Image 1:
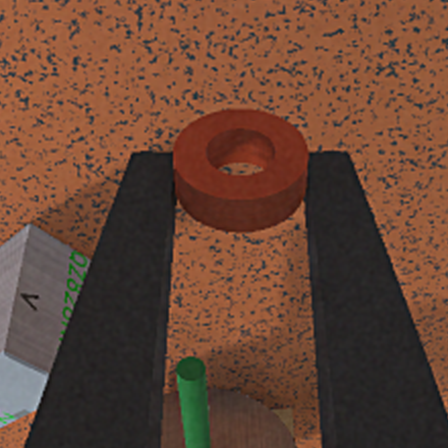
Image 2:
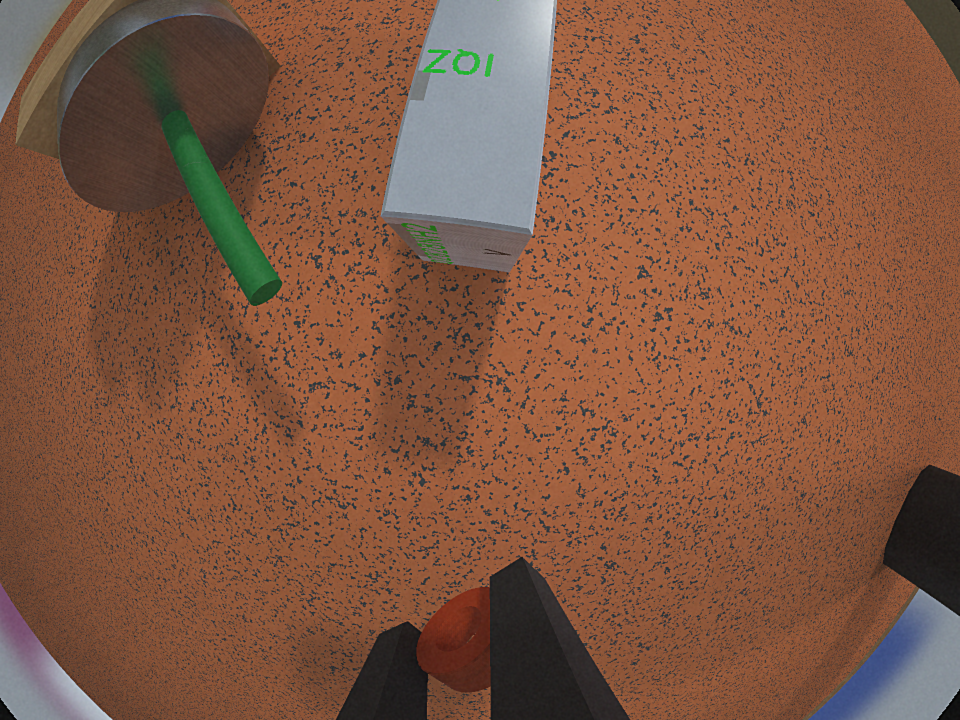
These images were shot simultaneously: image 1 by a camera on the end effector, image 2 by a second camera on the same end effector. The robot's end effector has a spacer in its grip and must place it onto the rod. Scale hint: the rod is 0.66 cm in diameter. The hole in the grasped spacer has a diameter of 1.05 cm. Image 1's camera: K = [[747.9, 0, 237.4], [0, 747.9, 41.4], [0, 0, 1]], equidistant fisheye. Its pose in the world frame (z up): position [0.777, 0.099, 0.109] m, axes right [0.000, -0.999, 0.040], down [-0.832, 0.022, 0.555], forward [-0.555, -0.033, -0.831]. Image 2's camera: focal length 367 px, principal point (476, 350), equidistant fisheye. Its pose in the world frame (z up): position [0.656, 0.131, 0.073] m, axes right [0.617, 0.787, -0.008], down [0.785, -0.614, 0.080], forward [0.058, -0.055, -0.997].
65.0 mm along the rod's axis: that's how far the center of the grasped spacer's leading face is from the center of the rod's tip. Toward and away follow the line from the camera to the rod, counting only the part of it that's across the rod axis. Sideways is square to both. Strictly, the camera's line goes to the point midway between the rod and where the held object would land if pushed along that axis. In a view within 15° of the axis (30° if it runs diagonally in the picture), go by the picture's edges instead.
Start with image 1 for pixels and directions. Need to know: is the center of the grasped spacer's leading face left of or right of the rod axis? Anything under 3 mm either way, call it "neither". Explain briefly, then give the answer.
Leading end at (240, 185), rod at (190, 368)
Gap along the axis ≈ 65.0 mm
Pushed straight on, it lands at (239, 392)
Its miss has a component of 47.7 px right
Scale that way ≈ 4.53 px/mm
Offset = 47.7 / 4.53 = 10.5 mm
Answer: Right
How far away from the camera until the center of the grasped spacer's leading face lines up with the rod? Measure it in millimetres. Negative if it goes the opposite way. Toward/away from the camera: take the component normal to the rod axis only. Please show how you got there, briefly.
Image 1: leading end at (240, 185), rod at (190, 368)
Image 2: leading end at (457, 628), rod at (266, 292)
Let g be the gap along the axis, d the offset away from image 1's camera, and s the offset to the right in image 1
s ≈ 10.5 mm
In image 1 it looks 27.6 mm out along the axis: 0.52 g + 0.85 d - 0.05 s = 27.6
In image 2 it looks 59.0 mm out along the axis: 0.92 g + 0.36 d + 0.17 s = 59.0
Solving: g = 64.7 mm, d = -6.5 mm
Answer: +6.5
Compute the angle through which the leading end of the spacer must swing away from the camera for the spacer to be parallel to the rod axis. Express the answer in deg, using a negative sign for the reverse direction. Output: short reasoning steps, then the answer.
Leading end at (240, 185)
10 mm back along its center line: (240, 137)
If it were straight, that would be at (240, 137)
The difference has a component of 0.0 px closer to the camera
At about 4.46 px/mm, that's 0.0 / 4.46 = 0.0 mm
Its rear end leans asin(0.0 / 10) = 0° that way
Answer: 0
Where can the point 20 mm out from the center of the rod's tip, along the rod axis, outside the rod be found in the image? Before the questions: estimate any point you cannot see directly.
(186, 318)
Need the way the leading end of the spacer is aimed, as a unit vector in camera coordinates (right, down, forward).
[0.00, 0.83, 0.56]
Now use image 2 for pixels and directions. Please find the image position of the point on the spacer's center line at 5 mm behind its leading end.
(475, 641)
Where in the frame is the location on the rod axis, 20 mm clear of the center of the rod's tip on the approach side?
(333, 389)
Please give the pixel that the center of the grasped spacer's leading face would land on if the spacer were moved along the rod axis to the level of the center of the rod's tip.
(205, 334)
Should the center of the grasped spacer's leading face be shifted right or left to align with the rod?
Right
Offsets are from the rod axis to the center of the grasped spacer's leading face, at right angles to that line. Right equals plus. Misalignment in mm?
-12.5 mm
